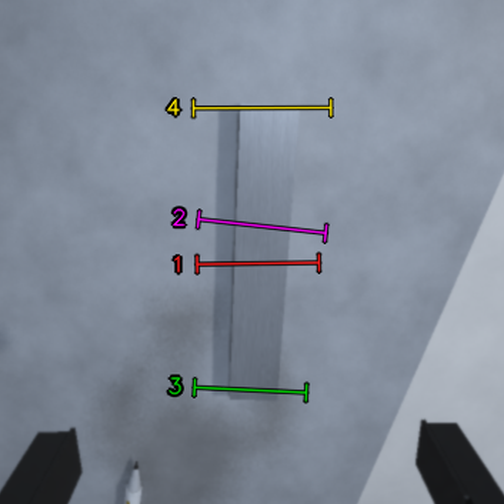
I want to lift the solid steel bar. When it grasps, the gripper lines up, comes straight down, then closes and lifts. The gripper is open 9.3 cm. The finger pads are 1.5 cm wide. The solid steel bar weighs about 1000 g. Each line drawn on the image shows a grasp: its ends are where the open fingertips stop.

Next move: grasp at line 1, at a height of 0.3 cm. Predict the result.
It's held firmly, and lifts cleanly.
